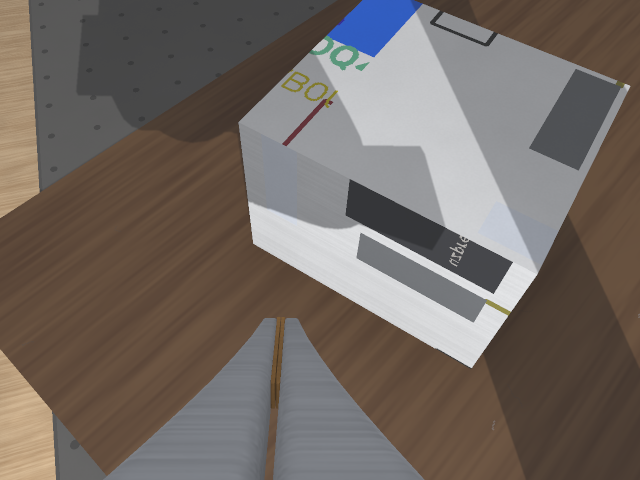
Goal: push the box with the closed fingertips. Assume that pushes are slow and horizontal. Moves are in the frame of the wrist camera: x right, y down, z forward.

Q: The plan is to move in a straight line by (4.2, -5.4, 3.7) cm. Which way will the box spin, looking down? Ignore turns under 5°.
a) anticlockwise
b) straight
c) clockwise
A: b
